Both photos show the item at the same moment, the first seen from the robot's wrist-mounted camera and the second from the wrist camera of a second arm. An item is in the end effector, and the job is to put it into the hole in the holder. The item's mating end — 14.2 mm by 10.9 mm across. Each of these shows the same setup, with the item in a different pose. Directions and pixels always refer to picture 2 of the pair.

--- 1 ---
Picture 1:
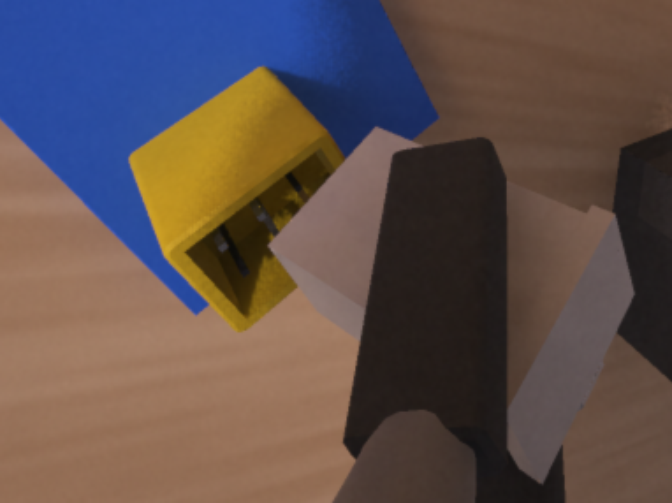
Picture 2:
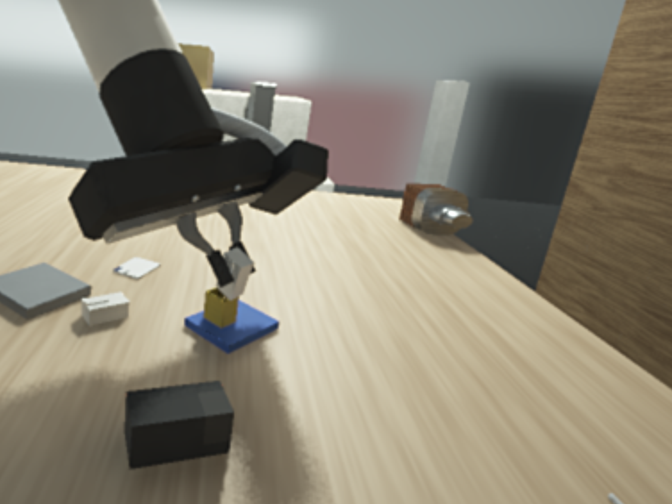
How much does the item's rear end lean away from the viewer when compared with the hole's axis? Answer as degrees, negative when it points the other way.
-14
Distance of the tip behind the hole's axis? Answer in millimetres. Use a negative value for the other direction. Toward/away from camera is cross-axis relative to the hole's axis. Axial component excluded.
-3.5
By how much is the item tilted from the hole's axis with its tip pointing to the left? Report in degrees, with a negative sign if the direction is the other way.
9
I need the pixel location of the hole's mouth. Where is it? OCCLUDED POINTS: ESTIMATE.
(222, 292)
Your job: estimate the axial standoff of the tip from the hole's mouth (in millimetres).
3.9

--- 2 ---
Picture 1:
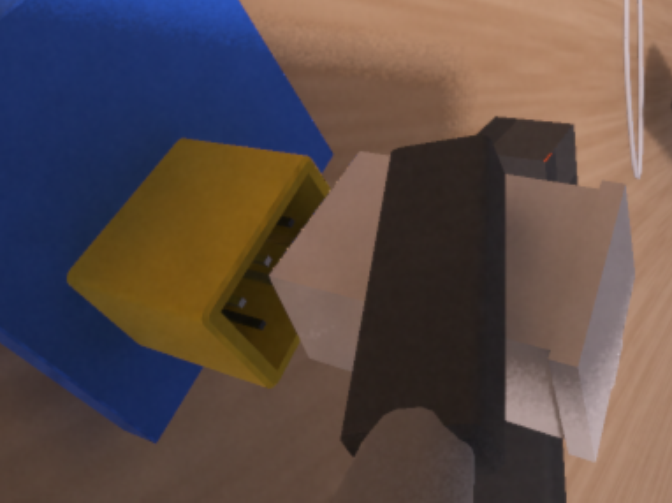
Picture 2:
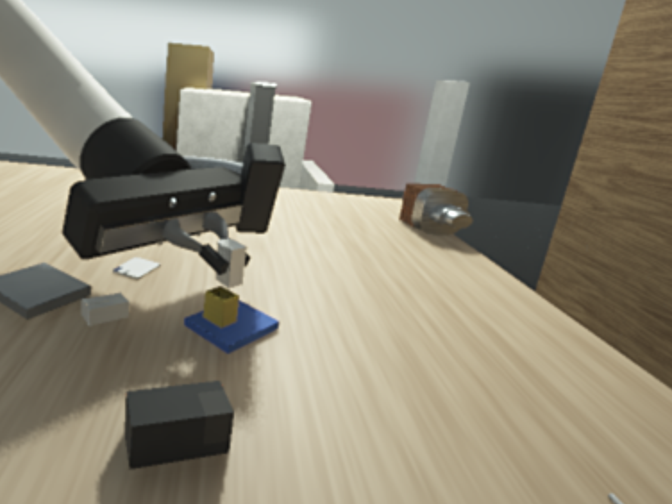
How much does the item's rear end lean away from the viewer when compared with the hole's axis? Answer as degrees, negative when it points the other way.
-2
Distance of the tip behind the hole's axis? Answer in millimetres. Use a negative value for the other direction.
2.6
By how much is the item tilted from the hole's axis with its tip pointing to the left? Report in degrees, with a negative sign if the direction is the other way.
-1
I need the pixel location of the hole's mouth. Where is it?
(222, 292)
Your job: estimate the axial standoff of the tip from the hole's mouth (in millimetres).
6.4

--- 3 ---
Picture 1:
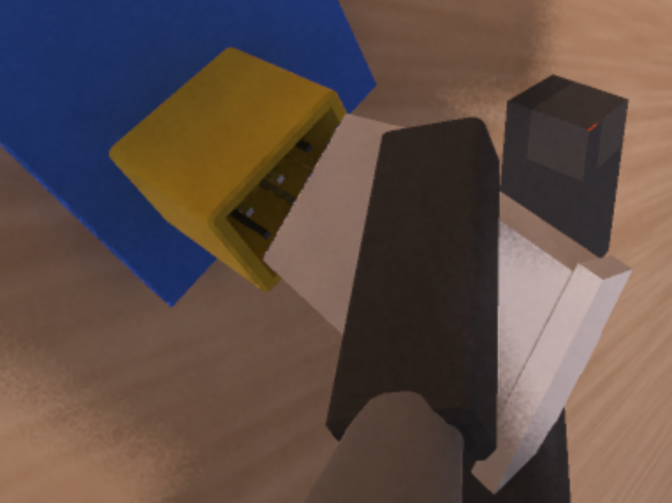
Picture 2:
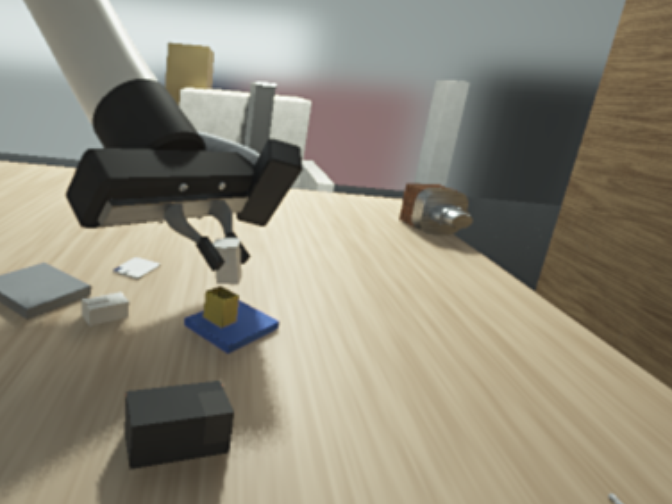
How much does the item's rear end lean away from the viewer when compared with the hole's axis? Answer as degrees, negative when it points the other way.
-4
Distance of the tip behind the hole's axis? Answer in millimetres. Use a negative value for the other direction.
3.4
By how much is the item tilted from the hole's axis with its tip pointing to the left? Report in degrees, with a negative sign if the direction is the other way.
-10
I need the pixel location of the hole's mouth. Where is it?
(222, 292)
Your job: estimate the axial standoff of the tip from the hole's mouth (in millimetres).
7.4

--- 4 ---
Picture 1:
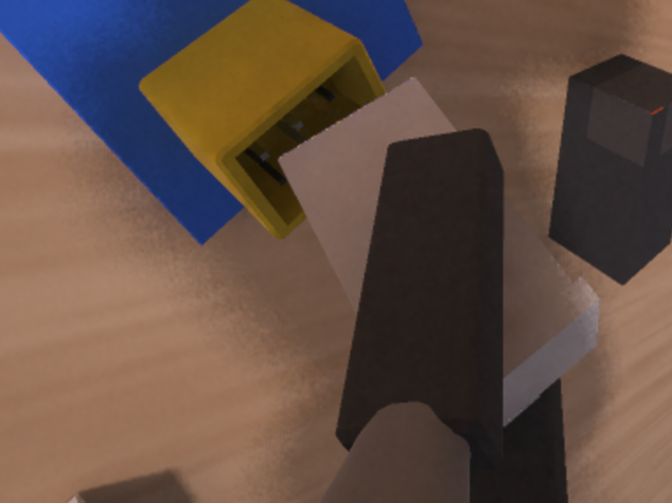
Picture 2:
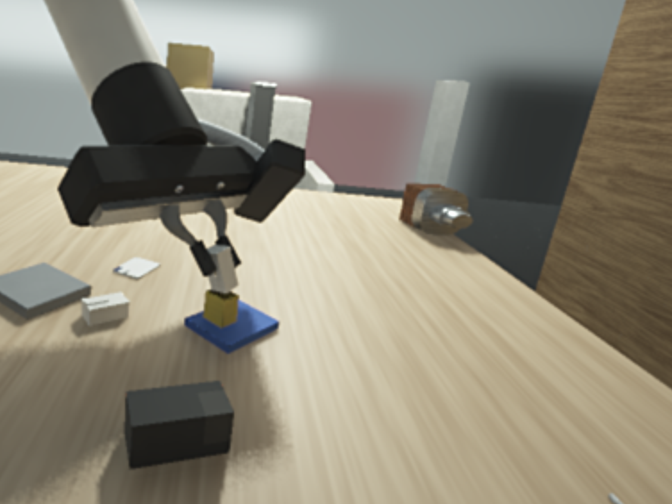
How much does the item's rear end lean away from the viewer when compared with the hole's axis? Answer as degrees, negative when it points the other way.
1
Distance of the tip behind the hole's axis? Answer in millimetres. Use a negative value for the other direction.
-1.4
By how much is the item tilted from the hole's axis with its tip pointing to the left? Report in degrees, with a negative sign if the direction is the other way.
-19
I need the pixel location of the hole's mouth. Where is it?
(222, 292)
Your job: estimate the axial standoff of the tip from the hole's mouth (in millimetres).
4.2

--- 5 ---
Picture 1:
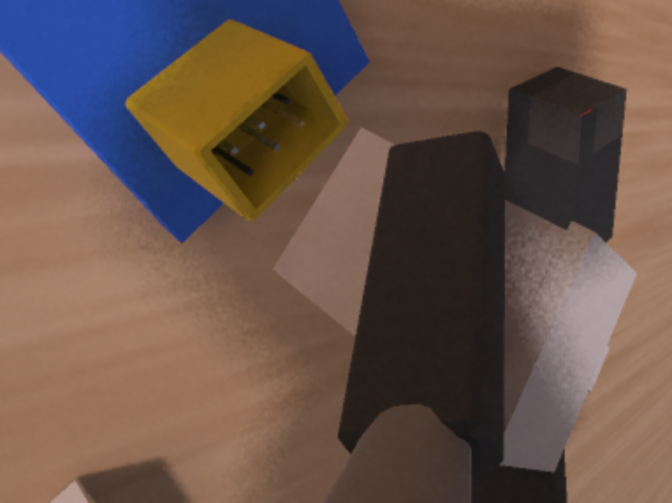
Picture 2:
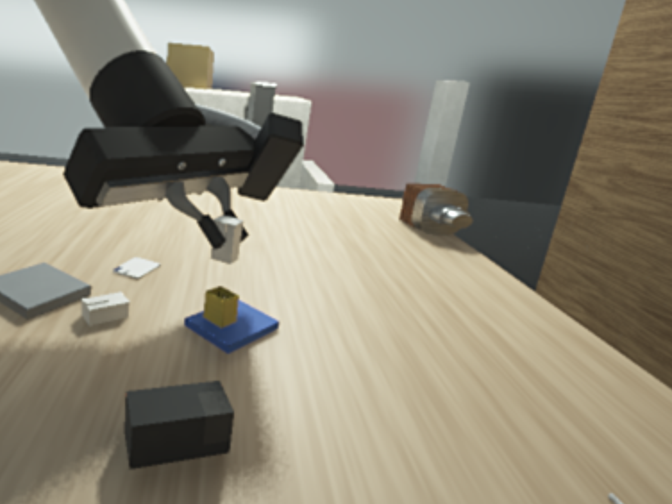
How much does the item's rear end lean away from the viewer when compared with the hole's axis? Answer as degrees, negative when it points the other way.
0
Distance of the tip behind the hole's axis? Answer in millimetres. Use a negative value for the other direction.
5.5
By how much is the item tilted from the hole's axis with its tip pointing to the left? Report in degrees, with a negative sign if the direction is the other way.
0
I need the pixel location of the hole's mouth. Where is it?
(222, 292)
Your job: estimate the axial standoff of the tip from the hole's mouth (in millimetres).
20.2
